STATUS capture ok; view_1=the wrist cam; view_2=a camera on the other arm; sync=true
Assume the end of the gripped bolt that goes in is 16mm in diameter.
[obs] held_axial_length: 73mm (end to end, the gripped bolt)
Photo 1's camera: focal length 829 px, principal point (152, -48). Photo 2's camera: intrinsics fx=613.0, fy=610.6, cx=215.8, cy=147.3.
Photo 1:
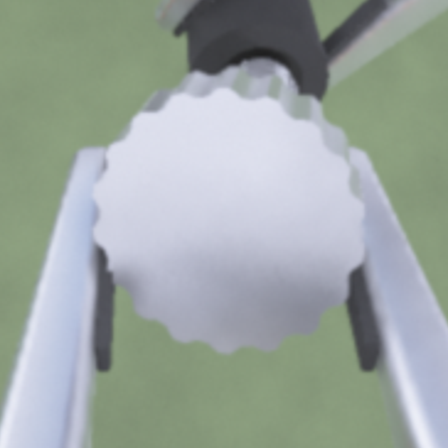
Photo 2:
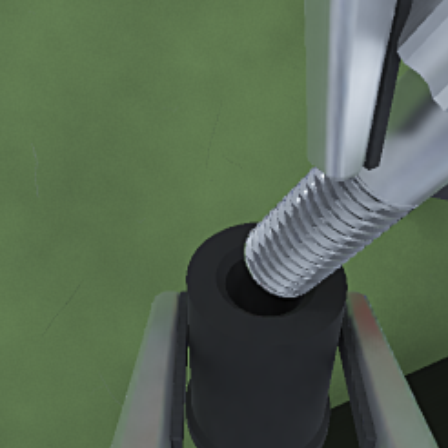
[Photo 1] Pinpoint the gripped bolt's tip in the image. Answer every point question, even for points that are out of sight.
(261, 91)
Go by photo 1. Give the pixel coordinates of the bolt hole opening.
(258, 81)
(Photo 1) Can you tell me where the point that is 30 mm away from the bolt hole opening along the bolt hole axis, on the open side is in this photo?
(274, 175)
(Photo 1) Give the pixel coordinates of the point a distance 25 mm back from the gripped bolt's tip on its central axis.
(252, 123)
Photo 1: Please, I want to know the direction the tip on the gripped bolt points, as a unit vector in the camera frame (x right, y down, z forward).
[0.20, -0.09, 0.98]
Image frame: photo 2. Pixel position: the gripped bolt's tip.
(278, 261)
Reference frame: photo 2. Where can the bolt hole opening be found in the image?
(266, 277)
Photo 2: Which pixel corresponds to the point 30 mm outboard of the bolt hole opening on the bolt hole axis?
(274, 162)
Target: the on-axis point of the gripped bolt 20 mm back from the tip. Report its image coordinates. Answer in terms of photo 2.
(333, 211)
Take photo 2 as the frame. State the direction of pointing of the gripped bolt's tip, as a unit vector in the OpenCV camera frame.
[-0.40, 0.56, 0.73]
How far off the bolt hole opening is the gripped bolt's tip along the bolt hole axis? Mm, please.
7 mm
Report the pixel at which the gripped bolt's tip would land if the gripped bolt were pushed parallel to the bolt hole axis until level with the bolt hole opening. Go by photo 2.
(276, 286)
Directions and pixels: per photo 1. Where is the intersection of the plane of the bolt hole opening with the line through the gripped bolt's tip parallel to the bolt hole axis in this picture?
(258, 71)
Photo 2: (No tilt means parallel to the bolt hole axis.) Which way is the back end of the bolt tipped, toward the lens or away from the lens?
Toward the lens
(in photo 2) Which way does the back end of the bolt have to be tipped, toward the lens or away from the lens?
Away from the lens
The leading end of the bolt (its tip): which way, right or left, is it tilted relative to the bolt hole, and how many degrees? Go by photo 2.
Left, 25°
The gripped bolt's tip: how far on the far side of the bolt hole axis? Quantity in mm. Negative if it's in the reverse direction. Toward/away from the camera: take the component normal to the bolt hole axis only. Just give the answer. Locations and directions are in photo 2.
-2
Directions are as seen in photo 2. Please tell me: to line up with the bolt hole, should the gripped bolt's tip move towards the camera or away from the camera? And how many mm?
2 mm away
